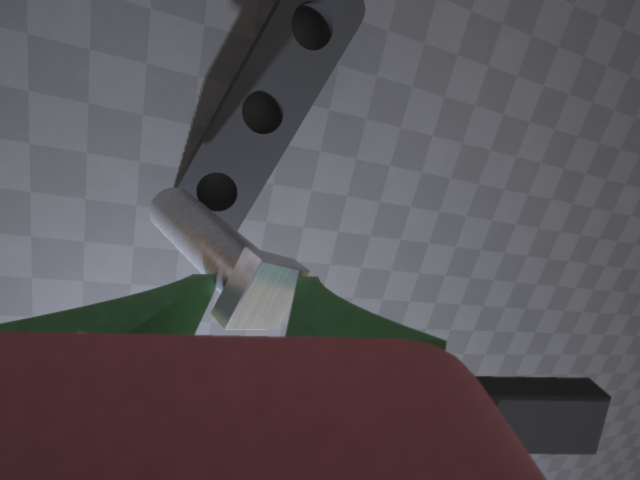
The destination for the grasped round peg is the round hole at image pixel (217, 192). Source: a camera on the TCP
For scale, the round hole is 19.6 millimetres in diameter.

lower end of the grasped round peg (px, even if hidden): (170, 206)
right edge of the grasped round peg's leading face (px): (187, 202)
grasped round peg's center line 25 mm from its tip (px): (198, 232)
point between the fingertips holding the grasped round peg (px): (256, 282)
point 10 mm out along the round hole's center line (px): (218, 197)
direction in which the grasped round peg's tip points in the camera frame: [-0.67, -0.45, 0.59]
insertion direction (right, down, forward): [-0.28, -0.35, 0.89]
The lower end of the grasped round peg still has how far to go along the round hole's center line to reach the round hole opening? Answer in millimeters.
Unclear from nearly end-on: about 12 to 32 mm. A look from the side would settle it.
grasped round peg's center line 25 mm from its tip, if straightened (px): (164, 226)
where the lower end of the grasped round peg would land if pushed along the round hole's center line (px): (174, 193)
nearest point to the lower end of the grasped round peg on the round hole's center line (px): (219, 204)
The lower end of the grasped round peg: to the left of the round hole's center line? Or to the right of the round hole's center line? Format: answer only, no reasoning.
left
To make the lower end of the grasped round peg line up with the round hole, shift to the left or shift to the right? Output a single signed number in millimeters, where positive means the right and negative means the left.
19.8
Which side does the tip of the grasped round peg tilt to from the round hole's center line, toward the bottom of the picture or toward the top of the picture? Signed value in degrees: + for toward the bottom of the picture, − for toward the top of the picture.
-11
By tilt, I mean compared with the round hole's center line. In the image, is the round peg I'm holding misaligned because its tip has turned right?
No
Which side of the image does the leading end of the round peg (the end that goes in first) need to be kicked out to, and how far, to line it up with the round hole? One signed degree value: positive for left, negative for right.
-26°
